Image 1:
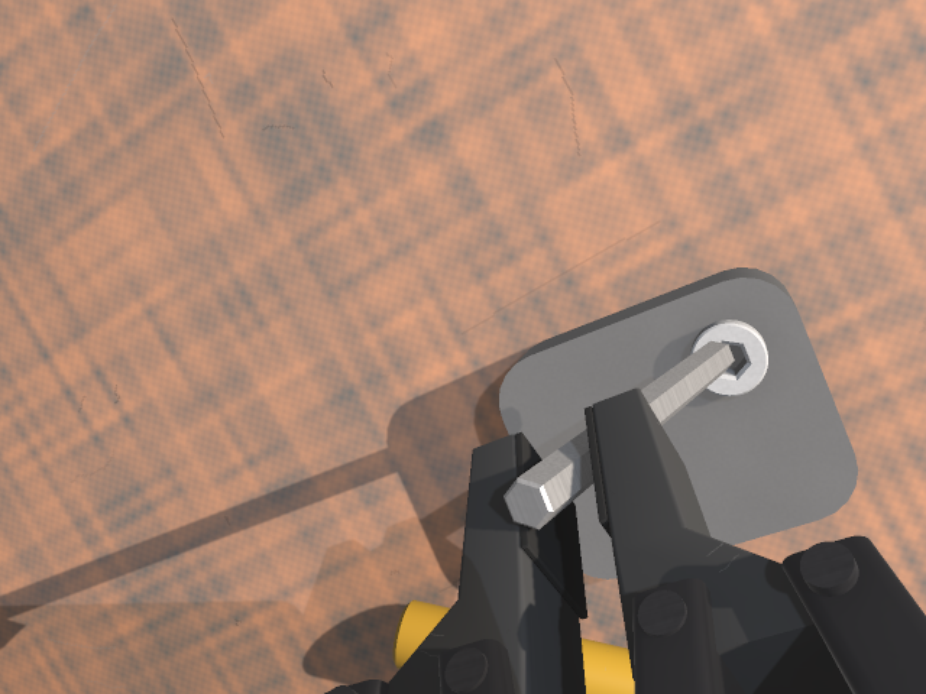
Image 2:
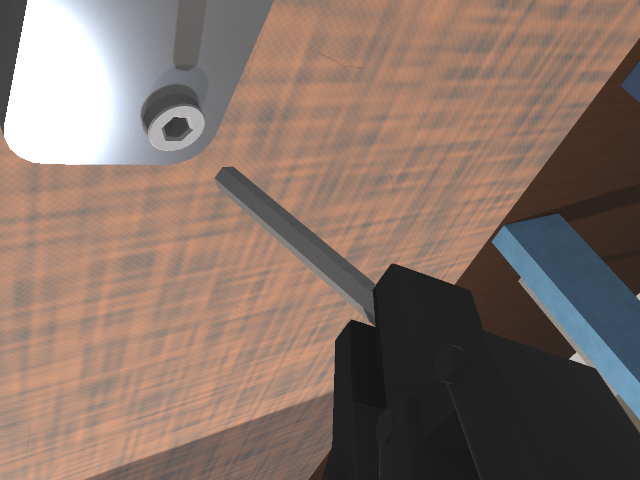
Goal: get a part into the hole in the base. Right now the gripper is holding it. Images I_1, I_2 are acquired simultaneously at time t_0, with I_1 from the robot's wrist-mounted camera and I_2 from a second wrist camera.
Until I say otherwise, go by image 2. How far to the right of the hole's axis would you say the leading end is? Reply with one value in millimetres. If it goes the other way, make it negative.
3.9

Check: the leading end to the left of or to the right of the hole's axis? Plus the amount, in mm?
Right, 3.9 mm

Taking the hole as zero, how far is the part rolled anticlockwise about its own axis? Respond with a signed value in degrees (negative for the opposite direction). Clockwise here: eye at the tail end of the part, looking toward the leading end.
1

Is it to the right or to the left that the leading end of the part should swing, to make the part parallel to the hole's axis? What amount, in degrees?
Right, 13 degrees

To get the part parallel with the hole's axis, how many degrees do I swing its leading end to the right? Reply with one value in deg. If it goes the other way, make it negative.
13

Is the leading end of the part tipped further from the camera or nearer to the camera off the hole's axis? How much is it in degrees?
Further, 8 degrees

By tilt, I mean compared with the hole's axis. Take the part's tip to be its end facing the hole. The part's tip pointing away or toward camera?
away

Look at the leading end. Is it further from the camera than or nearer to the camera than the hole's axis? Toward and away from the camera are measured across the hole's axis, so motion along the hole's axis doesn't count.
Further

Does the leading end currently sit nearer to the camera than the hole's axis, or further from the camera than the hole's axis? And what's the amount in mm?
Further, 3.1 mm
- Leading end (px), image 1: [717, 356]
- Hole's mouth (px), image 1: [728, 360]
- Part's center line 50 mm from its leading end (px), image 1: [614, 437]
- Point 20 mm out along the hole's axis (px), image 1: [729, 385]
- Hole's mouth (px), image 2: [177, 129]
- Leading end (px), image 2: [224, 176]
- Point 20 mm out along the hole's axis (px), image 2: [210, 185]
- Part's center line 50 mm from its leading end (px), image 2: [368, 298]
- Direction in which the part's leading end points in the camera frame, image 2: [-0.63, -0.52, 0.57]
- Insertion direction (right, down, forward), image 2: [-0.48, -0.73, 0.49]
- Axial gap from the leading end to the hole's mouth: 17.3 mm
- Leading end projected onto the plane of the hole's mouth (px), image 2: [196, 129]
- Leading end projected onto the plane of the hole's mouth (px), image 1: [718, 337]
